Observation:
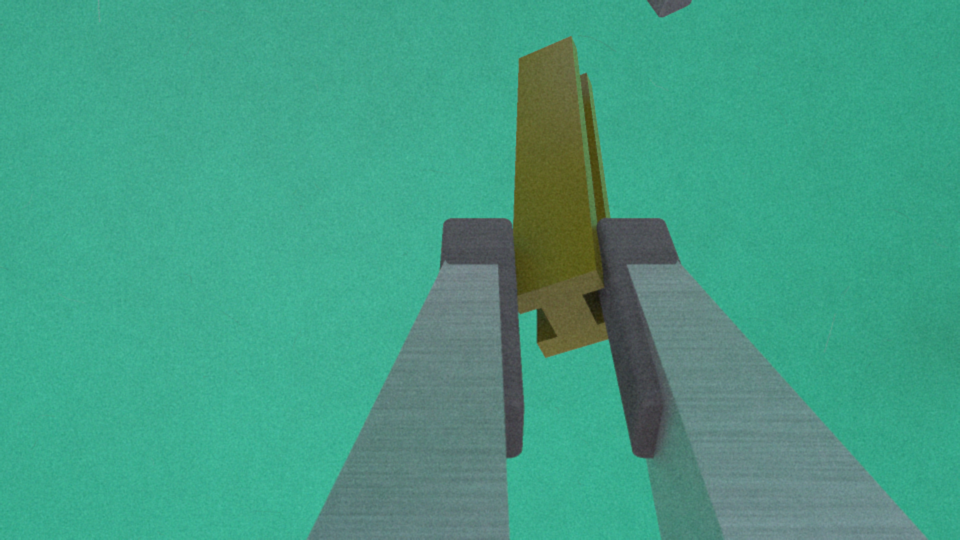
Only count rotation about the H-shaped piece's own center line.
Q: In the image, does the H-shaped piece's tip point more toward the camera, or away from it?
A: Away
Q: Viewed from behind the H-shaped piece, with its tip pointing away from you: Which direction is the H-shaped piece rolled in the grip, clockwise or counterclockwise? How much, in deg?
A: Counterclockwise, 26°
